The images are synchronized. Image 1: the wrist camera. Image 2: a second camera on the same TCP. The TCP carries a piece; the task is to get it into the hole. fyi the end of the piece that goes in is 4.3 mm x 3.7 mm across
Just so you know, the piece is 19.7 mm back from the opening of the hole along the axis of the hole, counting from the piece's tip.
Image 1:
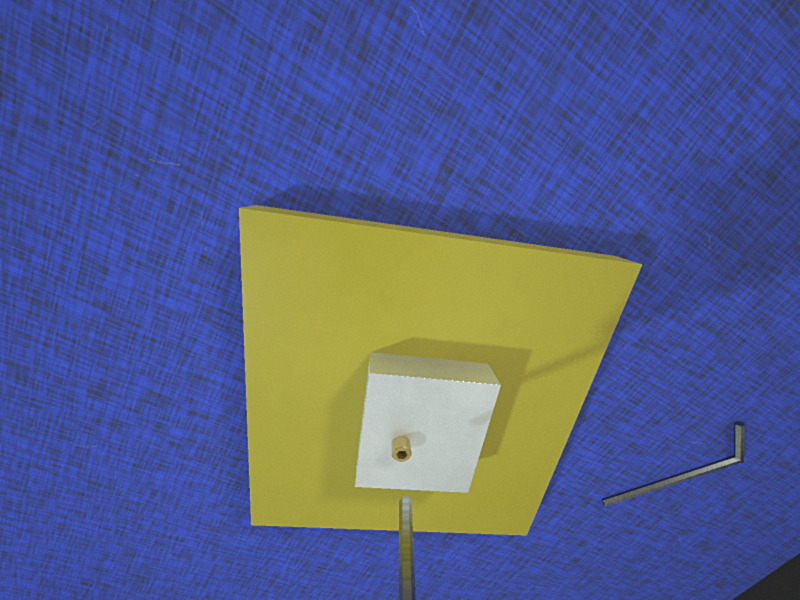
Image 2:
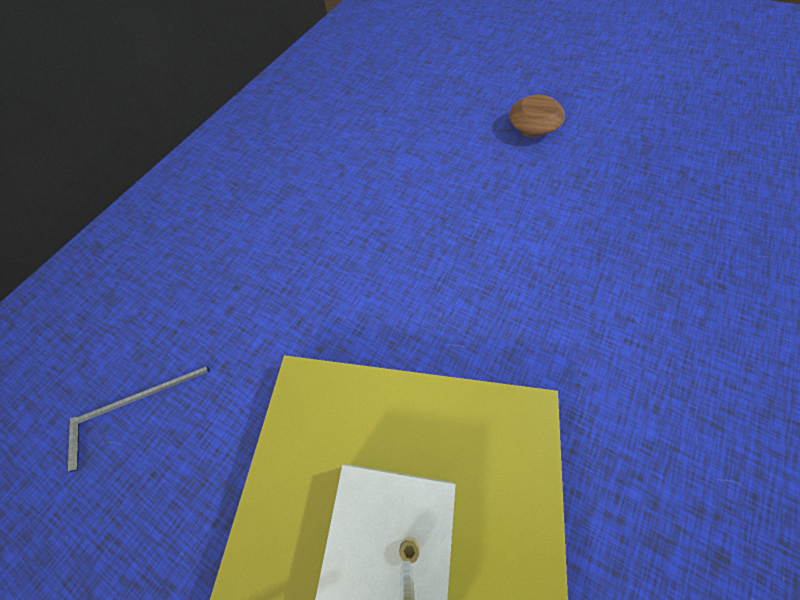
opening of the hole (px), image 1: (401, 454)
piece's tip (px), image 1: (405, 500)
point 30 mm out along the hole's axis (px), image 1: (407, 530)
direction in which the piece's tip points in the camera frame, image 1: [0.00, -0.25, 0.97]
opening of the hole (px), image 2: (409, 552)
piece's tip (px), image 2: (406, 566)
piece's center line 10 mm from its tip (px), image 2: (406, 581)
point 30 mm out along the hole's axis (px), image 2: (404, 577)
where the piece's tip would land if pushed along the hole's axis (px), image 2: (409, 551)
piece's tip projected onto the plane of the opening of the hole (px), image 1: (401, 455)
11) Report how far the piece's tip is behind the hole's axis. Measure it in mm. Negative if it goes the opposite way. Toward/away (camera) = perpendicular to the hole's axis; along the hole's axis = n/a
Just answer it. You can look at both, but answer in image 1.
0
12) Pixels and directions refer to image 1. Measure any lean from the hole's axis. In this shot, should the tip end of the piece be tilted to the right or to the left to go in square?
It should be tilted to the left.
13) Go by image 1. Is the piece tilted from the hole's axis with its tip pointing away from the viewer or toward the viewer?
away
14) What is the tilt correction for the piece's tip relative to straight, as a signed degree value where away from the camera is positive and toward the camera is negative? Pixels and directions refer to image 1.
-7.7°
